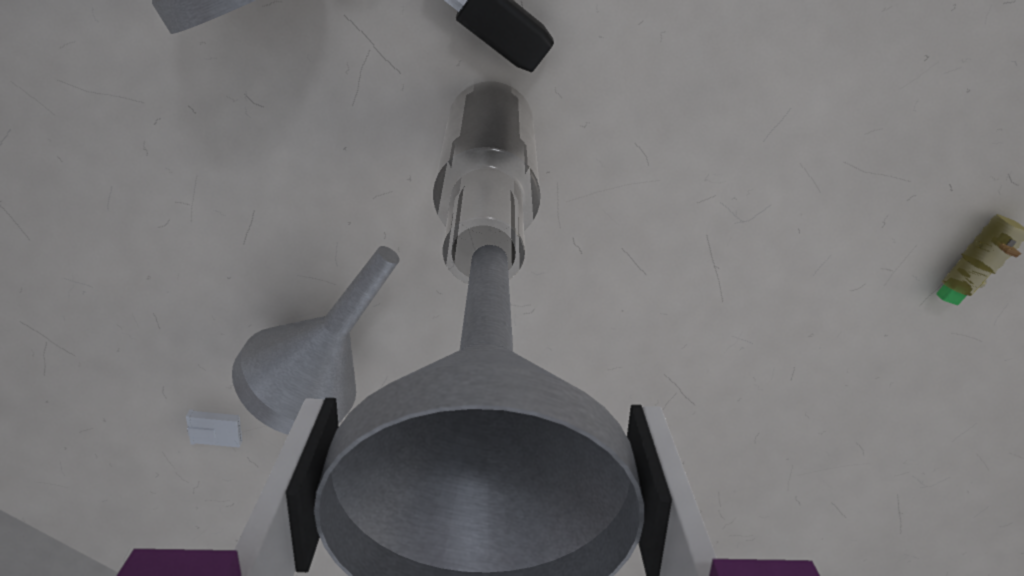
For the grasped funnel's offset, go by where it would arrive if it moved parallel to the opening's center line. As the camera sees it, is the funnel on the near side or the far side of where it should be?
the far side
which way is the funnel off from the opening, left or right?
right
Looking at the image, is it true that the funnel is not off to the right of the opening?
No
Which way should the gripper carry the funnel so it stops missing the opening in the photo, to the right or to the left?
It should carry it to the left.
